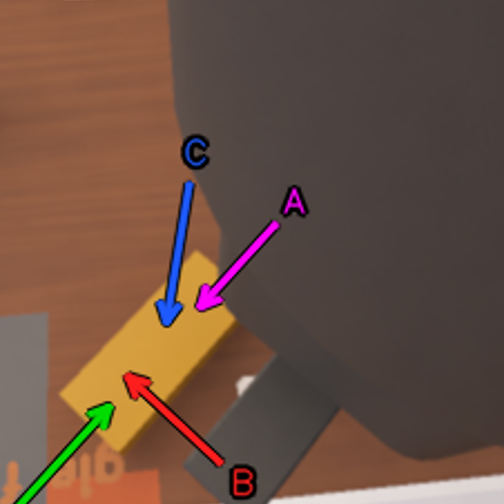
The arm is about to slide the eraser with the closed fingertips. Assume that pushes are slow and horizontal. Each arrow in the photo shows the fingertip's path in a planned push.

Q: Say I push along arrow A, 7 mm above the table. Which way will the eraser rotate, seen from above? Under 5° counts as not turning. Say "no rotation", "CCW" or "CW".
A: no rotation
